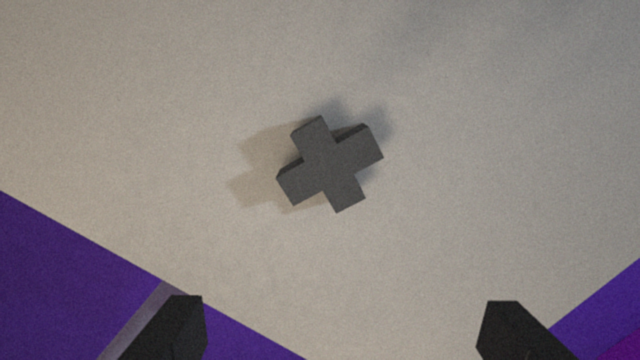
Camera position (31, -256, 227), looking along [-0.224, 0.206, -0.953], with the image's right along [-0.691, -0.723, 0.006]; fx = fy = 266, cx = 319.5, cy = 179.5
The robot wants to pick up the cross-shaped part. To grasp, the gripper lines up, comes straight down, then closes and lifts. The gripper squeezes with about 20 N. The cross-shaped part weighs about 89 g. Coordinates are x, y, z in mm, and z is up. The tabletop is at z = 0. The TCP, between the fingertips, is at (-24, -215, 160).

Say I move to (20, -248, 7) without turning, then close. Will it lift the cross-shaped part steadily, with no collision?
No.

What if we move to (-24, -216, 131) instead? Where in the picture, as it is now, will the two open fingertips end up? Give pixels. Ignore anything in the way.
(235, 262) and (442, 266)
